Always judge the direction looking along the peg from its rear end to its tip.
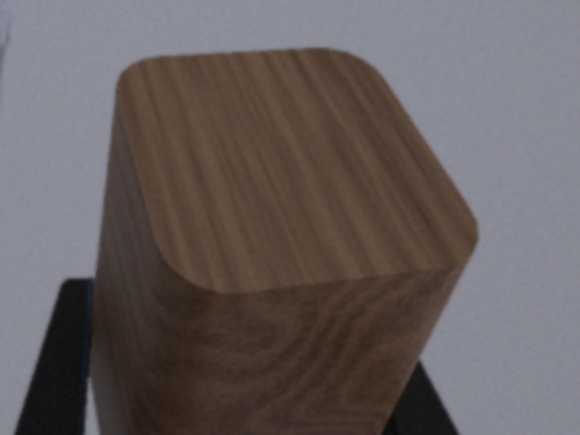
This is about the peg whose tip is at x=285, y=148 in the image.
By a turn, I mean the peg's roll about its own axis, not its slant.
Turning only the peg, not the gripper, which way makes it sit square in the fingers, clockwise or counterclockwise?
Counterclockwise
